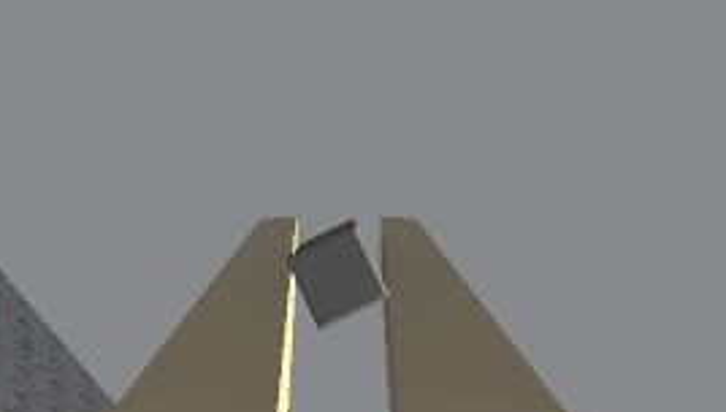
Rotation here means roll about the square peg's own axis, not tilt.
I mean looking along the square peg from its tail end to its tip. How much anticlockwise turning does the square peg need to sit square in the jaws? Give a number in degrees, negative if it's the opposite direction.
-26
